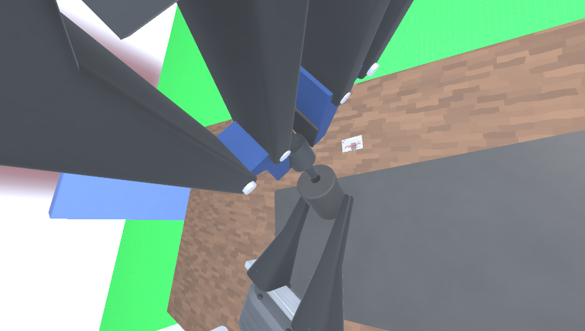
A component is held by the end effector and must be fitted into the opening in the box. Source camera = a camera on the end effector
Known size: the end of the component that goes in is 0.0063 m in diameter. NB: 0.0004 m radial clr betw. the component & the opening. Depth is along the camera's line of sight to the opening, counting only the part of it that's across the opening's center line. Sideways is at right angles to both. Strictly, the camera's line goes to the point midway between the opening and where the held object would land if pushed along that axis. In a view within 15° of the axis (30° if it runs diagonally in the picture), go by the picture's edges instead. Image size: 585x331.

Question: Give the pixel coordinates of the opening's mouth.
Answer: (315, 178)
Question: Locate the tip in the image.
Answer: (313, 175)
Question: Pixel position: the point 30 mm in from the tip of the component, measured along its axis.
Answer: (291, 144)
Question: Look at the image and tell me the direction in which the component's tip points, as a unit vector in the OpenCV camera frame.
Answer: [0.47, 0.59, 0.66]
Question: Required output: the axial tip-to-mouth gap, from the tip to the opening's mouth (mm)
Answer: 8.1 mm
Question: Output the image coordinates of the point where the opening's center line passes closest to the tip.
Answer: (311, 171)
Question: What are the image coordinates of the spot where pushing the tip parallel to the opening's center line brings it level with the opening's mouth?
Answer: (318, 182)
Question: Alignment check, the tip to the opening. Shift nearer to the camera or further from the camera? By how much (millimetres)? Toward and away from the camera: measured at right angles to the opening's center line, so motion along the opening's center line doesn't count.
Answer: Further, 3.7 mm
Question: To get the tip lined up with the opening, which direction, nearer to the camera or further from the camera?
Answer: Further
